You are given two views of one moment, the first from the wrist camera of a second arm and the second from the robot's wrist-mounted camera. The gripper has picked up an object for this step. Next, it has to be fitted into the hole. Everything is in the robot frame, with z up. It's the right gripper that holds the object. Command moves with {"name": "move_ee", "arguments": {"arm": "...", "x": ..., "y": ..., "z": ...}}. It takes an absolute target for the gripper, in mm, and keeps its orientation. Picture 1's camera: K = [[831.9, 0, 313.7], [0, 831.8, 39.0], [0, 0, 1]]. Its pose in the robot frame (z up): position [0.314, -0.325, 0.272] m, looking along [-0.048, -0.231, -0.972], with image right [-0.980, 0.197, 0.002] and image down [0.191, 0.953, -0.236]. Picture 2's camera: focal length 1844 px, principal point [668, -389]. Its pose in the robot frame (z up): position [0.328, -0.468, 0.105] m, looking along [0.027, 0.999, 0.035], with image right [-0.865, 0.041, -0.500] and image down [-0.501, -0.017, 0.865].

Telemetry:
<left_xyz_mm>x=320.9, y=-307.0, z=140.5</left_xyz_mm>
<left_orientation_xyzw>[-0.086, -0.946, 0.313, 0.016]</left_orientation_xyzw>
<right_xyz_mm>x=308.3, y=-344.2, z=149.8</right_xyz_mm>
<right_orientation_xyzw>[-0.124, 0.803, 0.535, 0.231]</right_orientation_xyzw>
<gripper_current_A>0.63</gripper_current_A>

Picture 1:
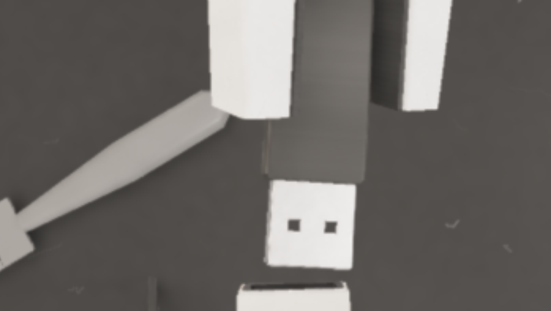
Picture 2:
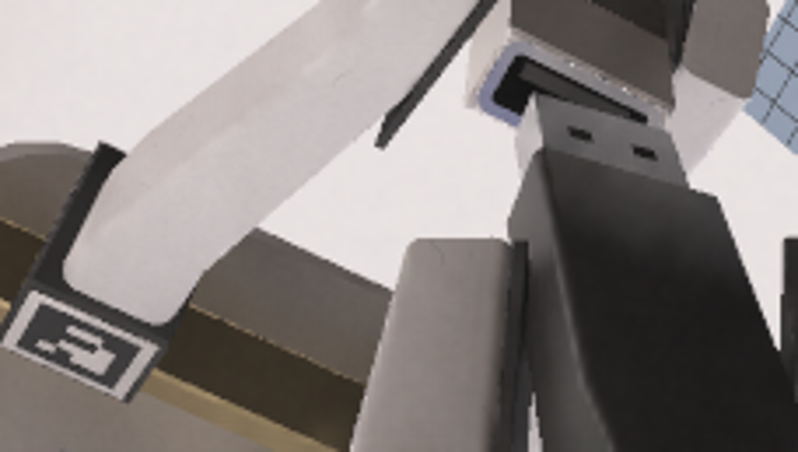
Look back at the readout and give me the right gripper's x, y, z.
x=308.3, y=-344.2, z=149.8
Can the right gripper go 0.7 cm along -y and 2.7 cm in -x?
{"name": "move_ee", "arguments": {"arm": "right", "x": 281.3, "y": -351.2, "z": 149.8}}
